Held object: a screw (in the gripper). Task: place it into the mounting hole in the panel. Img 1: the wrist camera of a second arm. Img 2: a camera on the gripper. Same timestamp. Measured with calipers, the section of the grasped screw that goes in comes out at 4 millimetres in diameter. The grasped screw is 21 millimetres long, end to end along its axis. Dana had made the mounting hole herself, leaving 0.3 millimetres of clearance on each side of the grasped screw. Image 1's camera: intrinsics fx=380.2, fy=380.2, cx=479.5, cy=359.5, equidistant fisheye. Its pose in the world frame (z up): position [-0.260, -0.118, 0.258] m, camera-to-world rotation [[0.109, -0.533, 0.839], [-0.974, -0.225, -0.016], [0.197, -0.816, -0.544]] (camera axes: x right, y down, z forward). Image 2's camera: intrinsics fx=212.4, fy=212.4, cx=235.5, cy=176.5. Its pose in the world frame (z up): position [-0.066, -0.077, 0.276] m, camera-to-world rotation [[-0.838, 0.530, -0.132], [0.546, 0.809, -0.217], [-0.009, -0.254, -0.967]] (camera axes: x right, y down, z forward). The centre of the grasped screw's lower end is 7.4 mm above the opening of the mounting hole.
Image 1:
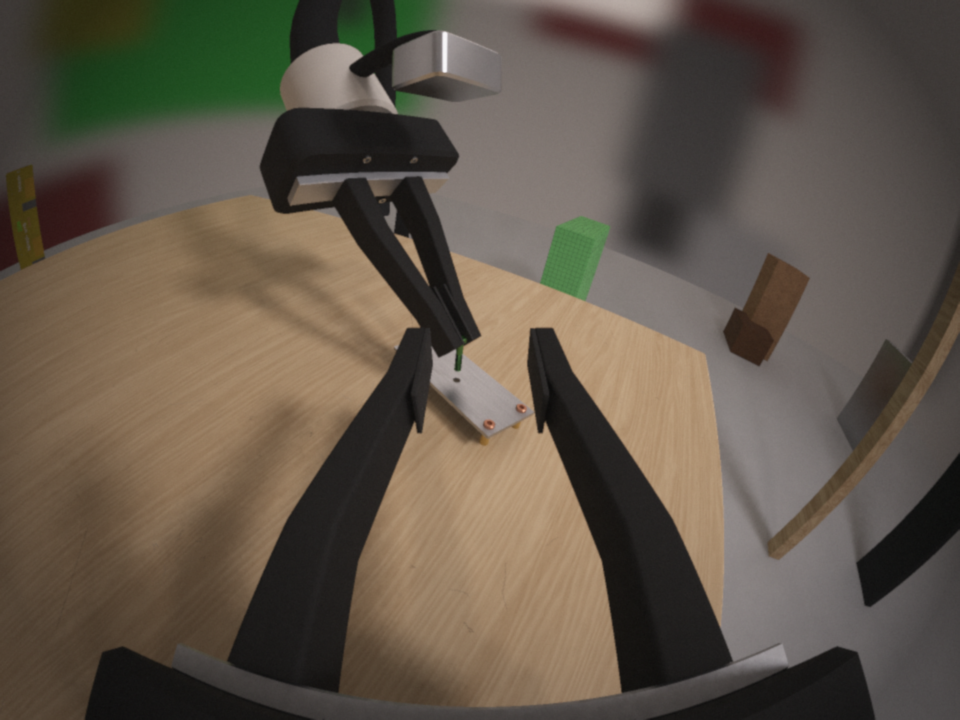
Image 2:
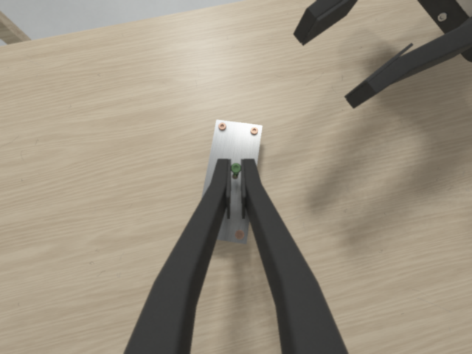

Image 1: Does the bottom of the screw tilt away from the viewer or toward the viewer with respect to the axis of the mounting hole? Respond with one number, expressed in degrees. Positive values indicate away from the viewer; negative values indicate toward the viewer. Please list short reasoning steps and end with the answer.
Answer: Bottom at (457, 370)
10 mm back along its center line: (459, 354)
If it were straight, that would be at (460, 355)
The difference has a component of 0.5 px away from the viewer
At about 0.99 px/mm, that's 0.5 / 0.99 = 0.5 mm
Its rear end leans asin(0.5 / 10) = 3° that way, so its bottom points toward the viewer
Answer: -3
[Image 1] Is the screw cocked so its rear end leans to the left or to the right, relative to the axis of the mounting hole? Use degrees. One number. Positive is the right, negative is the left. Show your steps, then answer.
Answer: Bottom at (457, 370)
10 mm back along its center line: (459, 354)
If it were straight, that would be at (460, 355)
The difference has a component of 1.5 px to the left
At about 1.83 px/mm, that's 1.5 / 1.83 = 0.8 mm
Its rear end leans asin(0.8 / 10) = 5° that way, so its bottom points to the right
Answer: -5
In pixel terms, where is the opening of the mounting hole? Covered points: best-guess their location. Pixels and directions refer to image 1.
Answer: (456, 380)
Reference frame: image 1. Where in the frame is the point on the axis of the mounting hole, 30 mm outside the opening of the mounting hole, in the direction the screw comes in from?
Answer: (465, 335)
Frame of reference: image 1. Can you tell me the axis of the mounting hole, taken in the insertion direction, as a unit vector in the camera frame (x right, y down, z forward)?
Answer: [-0.20, 0.82, 0.54]
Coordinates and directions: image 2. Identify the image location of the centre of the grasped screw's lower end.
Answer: (236, 173)
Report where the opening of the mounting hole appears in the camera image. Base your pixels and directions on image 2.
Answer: (235, 176)
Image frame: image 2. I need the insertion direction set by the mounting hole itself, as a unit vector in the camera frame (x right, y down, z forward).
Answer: [0.01, 0.25, 0.97]
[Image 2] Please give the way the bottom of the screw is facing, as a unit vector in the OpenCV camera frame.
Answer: [0.00, 0.16, 0.99]
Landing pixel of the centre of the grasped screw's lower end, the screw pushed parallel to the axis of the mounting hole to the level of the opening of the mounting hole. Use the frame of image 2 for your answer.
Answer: (236, 176)
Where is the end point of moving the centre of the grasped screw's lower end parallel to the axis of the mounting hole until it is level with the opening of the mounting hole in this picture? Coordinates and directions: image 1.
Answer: (455, 380)
